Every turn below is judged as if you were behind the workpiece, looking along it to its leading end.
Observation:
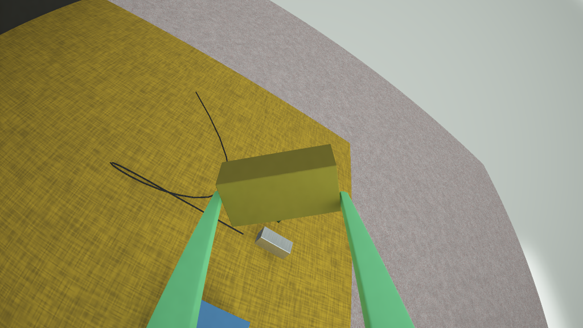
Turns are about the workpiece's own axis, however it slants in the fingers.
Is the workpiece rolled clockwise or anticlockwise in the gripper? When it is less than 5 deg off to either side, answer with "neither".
Anticlockwise
